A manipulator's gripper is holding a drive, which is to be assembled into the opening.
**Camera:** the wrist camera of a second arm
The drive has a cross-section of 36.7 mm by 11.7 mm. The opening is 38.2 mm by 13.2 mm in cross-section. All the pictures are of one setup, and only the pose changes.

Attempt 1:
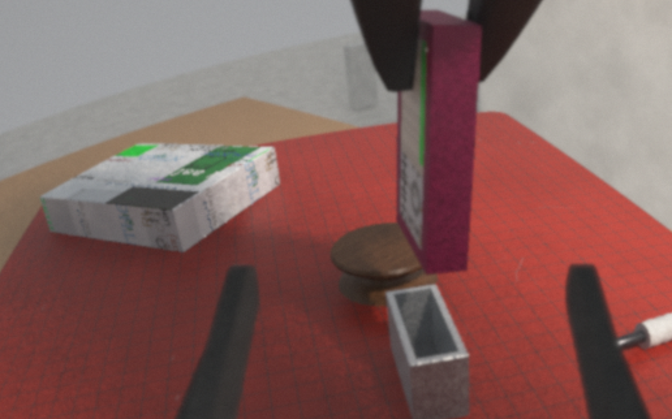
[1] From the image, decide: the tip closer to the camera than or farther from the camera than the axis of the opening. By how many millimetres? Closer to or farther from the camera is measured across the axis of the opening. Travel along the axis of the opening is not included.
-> 1.0 mm closer
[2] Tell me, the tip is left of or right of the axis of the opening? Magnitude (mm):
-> 3.0 mm right
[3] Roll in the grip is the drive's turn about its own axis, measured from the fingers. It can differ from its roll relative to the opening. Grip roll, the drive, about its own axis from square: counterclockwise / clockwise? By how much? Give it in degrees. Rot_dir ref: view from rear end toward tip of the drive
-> 0.0°
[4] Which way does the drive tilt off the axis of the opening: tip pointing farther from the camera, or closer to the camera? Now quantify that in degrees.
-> 0.7° closer
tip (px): [429, 244]
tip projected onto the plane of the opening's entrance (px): [433, 321]
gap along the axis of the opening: 27.9 mm

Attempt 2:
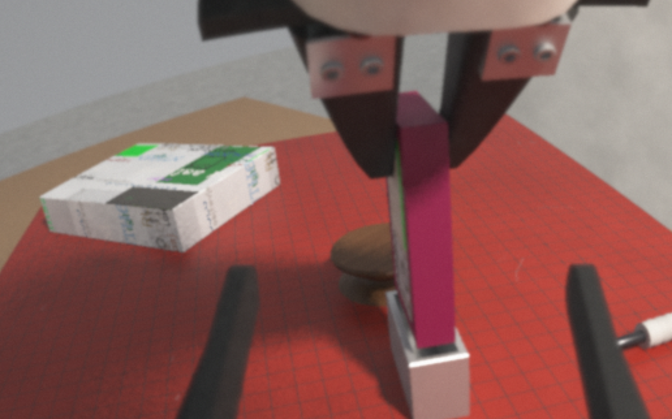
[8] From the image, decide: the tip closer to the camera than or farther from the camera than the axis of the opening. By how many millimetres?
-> 0.0 mm
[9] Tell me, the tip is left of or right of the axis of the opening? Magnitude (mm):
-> 0.0 mm
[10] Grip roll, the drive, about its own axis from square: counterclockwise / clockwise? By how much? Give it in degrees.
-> 0.0°
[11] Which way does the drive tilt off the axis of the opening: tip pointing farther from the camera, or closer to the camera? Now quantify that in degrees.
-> 0.0°
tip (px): [423, 312]
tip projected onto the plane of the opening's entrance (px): [423, 320]
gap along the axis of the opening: 3.0 mm

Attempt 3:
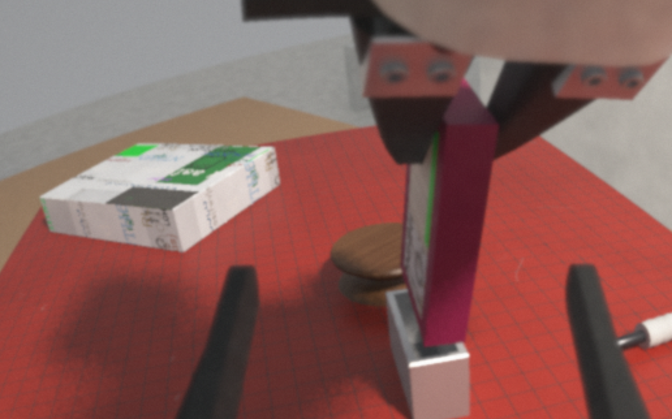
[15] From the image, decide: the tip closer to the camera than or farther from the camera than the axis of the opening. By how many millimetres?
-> 8.5 mm closer
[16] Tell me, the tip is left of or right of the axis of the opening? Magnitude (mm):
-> 2.4 mm right
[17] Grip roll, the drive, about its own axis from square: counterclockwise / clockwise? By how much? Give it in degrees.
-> 0.0°
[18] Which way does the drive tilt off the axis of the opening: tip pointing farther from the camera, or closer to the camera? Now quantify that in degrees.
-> 8.5° farther
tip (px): [430, 302]
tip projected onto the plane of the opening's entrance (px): [432, 335]
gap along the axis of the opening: 12.2 mm

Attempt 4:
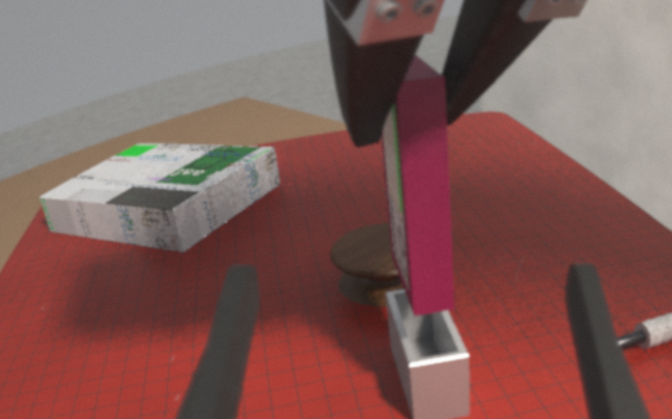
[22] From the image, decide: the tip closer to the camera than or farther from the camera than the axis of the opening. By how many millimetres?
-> 0.4 mm closer
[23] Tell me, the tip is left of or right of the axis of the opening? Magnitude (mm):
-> 0.2 mm left
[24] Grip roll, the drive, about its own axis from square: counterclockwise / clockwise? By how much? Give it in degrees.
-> 20.3° clockwise
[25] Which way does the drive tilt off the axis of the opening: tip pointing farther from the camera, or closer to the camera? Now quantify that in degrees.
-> 0.0°
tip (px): [420, 281]
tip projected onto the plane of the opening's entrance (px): [423, 321]
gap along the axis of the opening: 14.8 mm

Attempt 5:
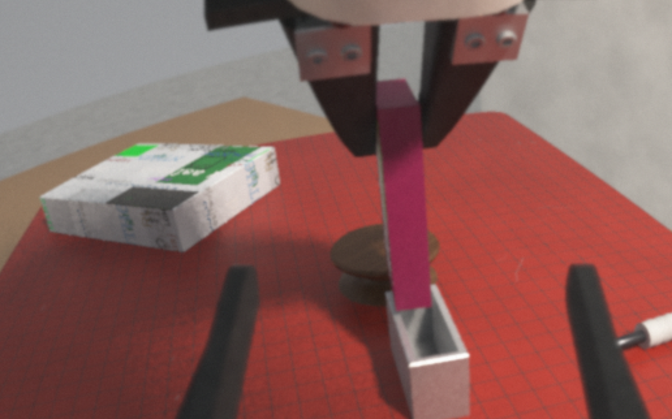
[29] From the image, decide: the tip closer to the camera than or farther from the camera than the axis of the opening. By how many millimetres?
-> 21.8 mm farther
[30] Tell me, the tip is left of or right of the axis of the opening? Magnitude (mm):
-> 4.5 mm left
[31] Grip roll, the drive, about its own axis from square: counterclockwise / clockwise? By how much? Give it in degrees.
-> 4.4° clockwise
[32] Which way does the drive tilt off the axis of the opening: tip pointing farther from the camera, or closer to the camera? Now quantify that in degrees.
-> 0.0°
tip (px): [407, 281]
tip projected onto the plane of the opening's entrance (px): [407, 287]
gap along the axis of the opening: 2.4 mm

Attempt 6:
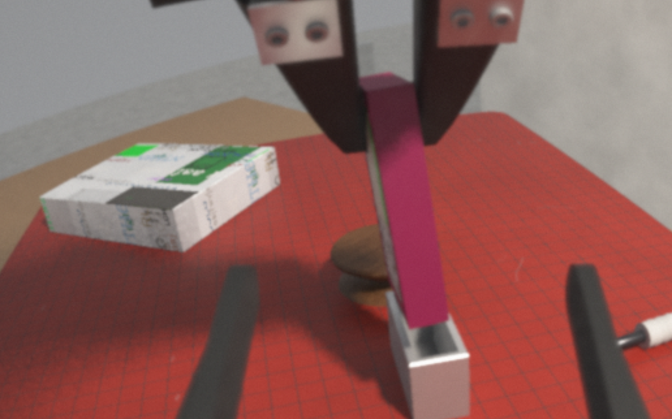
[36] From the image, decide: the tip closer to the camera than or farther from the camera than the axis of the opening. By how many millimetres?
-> 4.6 mm closer
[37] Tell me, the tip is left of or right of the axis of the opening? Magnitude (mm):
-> 1.8 mm left
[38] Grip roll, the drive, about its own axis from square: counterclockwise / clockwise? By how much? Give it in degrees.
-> 5.4° counterclockwise
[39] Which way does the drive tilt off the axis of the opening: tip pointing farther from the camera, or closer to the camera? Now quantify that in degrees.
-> 5.7° closer
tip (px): [416, 298]
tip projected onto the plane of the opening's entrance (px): [418, 329]
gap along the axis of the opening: 11.3 mm

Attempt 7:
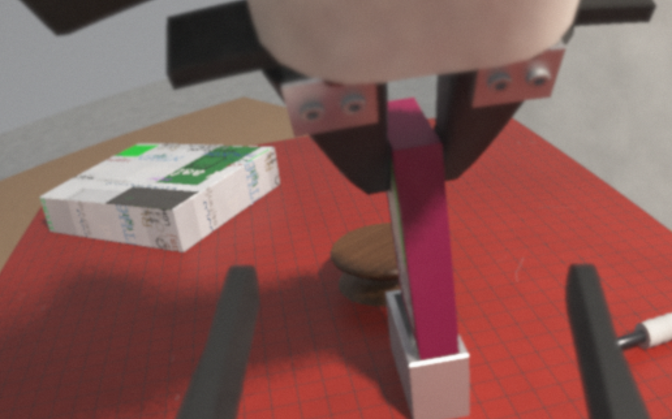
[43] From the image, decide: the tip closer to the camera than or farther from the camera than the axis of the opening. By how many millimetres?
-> 2.7 mm closer
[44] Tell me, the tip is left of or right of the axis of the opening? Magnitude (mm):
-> 1.4 mm right
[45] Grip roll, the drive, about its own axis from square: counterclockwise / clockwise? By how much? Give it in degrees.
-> 0.0°
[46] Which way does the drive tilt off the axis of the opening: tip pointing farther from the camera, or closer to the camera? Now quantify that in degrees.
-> 4.4° farther
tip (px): [428, 320]
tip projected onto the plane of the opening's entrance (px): [428, 325]
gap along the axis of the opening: 1.7 mm

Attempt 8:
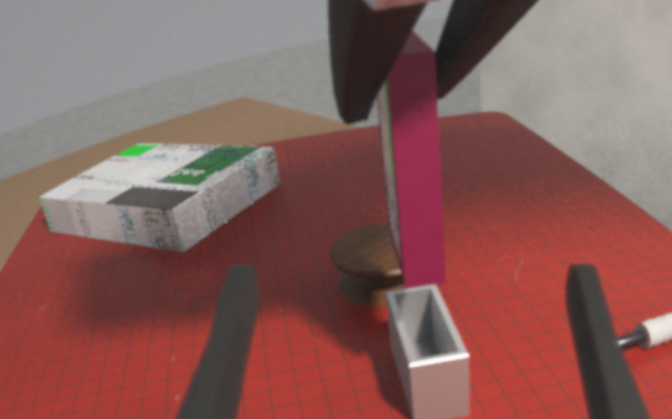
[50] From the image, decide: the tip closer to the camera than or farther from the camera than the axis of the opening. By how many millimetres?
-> 5.0 mm farther
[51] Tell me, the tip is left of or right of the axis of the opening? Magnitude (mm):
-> 1.3 mm left
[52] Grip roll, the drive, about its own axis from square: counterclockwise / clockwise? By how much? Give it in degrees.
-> 31.1° clockwise
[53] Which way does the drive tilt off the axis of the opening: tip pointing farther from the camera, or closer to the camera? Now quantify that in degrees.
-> 1.6° farther
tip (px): [415, 255]
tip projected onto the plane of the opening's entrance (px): [419, 312]
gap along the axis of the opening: 21.2 mm
